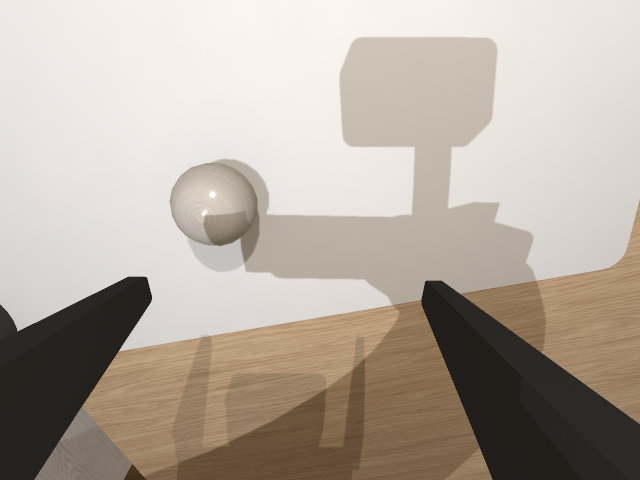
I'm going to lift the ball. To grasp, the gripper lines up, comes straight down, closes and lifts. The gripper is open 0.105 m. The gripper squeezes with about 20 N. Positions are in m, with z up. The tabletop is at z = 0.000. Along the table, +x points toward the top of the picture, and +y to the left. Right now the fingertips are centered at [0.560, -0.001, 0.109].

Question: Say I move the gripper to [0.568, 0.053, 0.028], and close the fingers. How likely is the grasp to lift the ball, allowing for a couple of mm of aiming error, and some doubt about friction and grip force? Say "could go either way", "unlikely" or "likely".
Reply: likely

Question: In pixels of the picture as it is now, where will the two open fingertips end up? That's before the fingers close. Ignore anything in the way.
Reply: [128, 205] and [296, 208]
